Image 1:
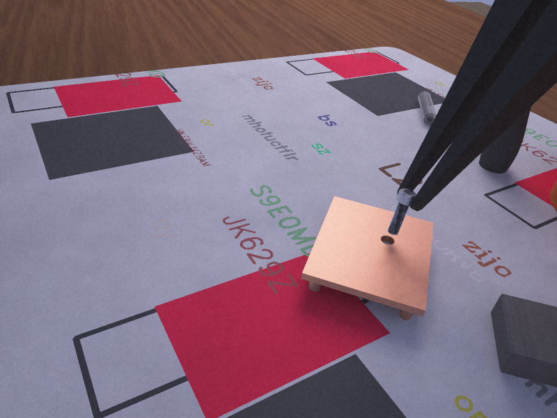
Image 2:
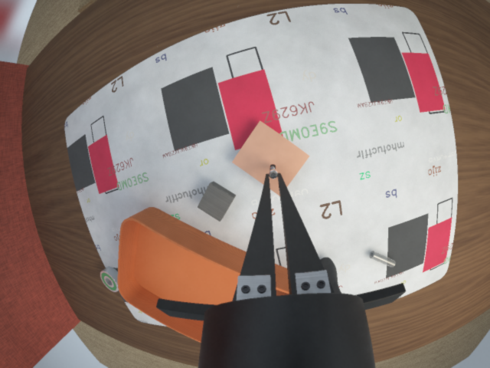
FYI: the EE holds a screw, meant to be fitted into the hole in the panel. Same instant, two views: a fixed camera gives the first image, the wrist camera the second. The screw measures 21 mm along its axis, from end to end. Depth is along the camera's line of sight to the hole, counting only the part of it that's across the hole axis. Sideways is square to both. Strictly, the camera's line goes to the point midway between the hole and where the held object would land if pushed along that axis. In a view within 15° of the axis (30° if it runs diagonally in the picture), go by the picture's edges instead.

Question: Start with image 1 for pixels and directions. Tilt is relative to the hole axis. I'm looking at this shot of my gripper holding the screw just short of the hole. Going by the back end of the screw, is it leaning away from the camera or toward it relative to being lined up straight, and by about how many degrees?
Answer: Away from the camera, 8°

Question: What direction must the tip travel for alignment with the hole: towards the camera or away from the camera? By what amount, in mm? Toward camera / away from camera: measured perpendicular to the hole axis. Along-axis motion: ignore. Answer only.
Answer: Towards, 0.5 mm

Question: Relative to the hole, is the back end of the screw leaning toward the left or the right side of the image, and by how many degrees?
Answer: Toward the right side, 3 degrees

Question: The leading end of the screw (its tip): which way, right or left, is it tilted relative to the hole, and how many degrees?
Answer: Left, 3°
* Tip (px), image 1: (392, 232)
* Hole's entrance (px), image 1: (387, 239)
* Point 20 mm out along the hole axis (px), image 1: (398, 205)
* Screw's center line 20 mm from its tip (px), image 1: (407, 194)
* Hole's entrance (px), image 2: (272, 167)
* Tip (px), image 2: (272, 168)
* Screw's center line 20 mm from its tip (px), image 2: (273, 174)
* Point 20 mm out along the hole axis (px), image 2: (272, 169)
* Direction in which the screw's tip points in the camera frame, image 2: [0.06, -0.33, 0.94]
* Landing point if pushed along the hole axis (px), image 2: (272, 168)
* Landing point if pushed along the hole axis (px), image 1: (390, 240)

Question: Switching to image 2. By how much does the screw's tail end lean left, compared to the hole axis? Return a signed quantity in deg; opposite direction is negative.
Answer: -4
